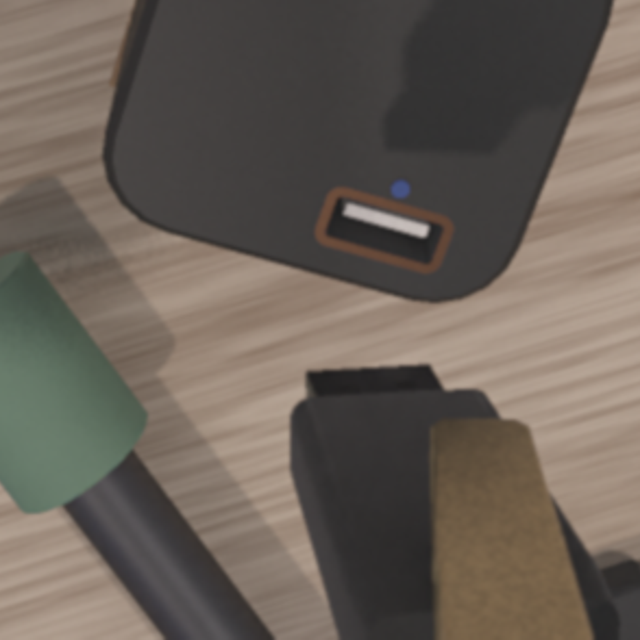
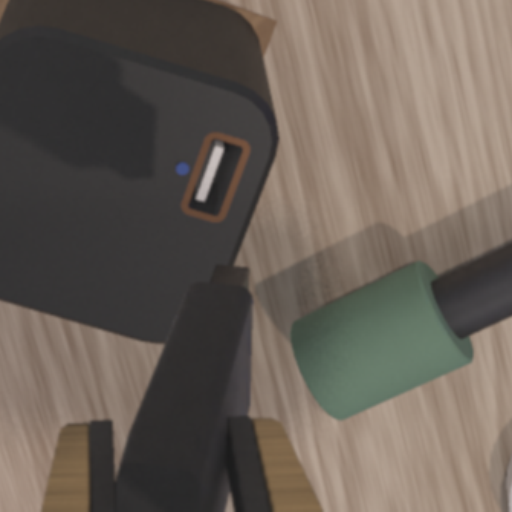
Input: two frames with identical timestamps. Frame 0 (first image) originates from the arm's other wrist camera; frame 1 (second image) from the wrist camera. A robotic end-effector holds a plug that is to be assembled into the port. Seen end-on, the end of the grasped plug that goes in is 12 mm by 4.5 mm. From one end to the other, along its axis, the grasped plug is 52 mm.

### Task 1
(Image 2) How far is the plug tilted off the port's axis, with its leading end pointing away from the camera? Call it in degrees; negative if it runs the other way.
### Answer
7
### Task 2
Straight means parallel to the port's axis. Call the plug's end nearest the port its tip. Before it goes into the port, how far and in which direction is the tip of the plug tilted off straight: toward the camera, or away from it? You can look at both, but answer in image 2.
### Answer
7° away from the camera
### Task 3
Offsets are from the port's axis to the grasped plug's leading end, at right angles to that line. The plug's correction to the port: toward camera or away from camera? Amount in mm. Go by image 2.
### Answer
Toward camera, 4 mm.
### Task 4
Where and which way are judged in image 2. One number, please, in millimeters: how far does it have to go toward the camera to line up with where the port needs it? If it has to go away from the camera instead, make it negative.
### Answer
+4 mm
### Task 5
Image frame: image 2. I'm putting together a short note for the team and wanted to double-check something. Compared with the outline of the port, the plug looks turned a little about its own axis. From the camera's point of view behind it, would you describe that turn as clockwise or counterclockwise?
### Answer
Counterclockwise
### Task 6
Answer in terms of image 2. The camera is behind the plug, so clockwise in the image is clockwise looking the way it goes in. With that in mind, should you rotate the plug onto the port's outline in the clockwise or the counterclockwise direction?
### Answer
Rotate it in the clockwise direction.
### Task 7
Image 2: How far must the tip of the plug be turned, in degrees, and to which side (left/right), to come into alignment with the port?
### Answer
10 degrees, left
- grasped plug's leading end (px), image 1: [368, 388]
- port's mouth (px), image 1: [384, 230]
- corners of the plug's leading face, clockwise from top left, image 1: [304, 369], [430, 362], [430, 407], [305, 415]
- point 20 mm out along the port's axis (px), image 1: [397, 315]
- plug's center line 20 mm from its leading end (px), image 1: [406, 471]
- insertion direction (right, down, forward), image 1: [-0.06, -0.31, 0.95]
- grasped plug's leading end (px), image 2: [231, 306]
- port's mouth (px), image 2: [215, 177]
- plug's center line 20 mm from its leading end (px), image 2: [209, 379]
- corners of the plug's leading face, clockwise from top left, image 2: [215, 263], [249, 266], [247, 349], [214, 346]
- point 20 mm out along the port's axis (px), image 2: [220, 238]
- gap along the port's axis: 32 mm
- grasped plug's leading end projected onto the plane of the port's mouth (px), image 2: [221, 198]
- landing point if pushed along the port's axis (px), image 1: [351, 239]
